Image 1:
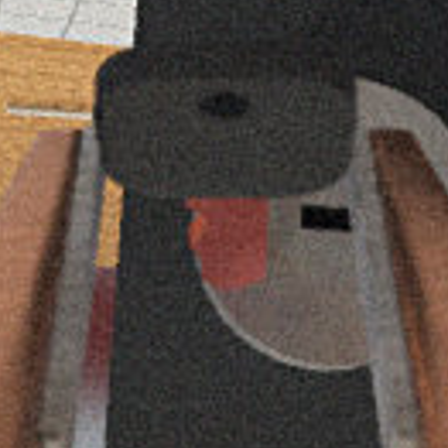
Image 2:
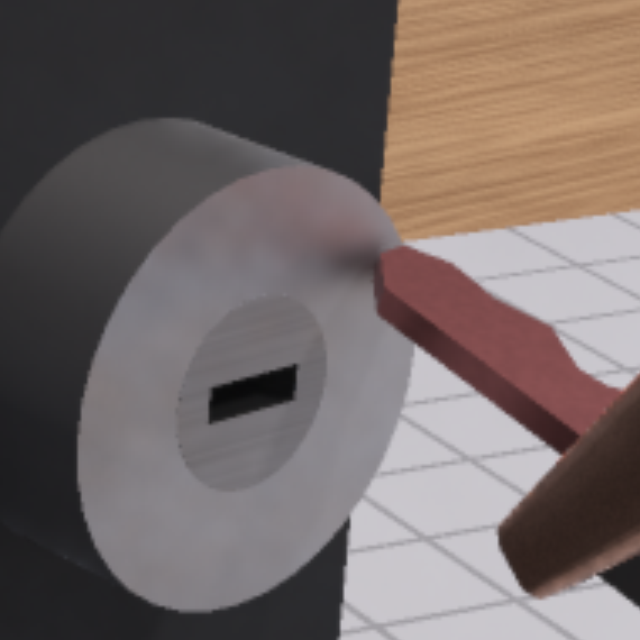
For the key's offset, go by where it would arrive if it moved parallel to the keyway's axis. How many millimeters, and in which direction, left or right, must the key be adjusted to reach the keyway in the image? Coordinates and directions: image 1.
11.5 mm, right

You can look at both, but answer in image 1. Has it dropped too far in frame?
Yes

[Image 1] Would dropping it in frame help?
No

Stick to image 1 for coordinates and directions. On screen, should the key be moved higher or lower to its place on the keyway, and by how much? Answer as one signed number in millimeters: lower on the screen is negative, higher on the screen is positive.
+6.3 mm

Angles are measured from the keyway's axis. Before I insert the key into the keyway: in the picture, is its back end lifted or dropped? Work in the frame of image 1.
Lifted

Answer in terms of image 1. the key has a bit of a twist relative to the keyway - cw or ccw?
ccw
